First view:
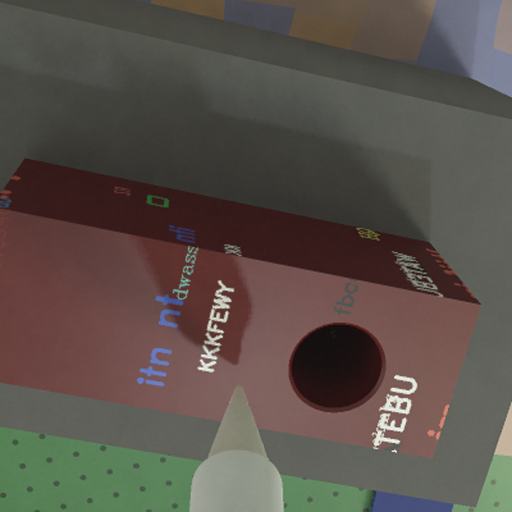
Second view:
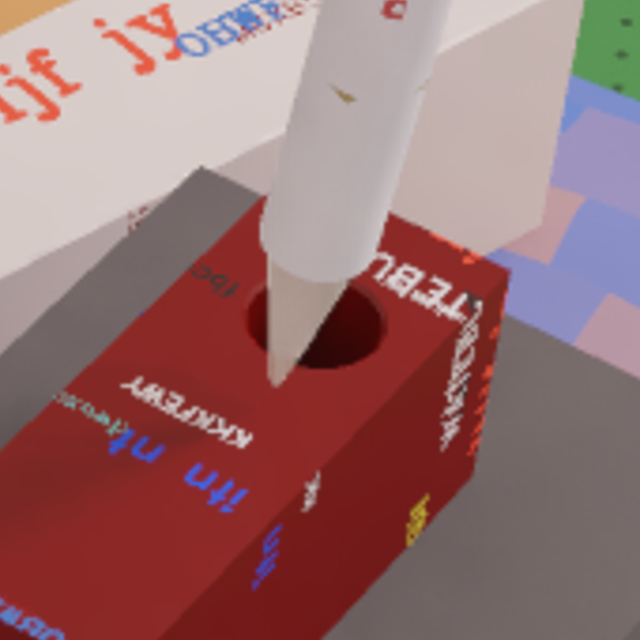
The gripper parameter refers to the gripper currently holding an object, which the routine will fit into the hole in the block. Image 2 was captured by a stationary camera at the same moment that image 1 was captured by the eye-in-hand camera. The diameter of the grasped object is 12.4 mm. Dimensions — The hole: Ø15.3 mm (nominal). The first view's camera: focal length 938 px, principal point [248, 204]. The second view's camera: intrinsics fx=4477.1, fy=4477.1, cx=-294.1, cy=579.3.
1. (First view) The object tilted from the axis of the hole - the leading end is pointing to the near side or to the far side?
Near side
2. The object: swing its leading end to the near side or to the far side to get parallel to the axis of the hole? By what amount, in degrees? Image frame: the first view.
5.4° to the far side
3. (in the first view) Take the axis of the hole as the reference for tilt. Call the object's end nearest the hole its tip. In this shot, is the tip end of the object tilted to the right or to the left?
It's tilted to the right.
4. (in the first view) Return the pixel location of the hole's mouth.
[337, 368]
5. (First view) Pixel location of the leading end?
[239, 388]
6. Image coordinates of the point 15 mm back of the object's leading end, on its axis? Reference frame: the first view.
[237, 447]
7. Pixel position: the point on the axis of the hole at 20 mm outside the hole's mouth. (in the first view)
[359, 428]
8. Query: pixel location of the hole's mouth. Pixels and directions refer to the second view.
[314, 318]
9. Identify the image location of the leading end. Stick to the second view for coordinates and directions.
[275, 382]
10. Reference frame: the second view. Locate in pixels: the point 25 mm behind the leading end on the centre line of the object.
[320, 229]
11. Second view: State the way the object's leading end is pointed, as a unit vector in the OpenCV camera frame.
[-0.08, 0.60, 0.80]
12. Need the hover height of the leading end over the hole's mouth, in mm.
5.0
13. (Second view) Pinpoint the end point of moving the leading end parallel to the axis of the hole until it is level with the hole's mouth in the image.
[271, 414]
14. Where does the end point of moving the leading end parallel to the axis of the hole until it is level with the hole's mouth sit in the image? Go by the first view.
[237, 375]
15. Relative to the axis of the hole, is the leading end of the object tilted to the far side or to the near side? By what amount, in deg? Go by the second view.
5.7° to the far side
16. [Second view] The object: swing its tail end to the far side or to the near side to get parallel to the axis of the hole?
Far side
